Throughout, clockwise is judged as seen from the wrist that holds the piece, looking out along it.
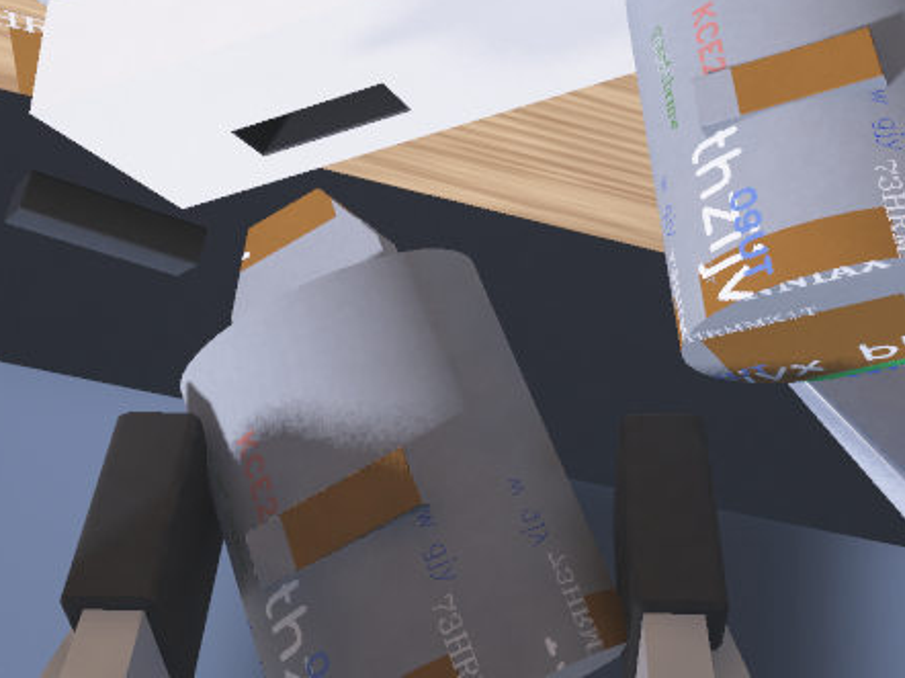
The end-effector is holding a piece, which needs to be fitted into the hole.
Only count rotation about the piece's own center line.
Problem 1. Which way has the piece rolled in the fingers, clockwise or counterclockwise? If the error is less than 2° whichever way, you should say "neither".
counterclockwise
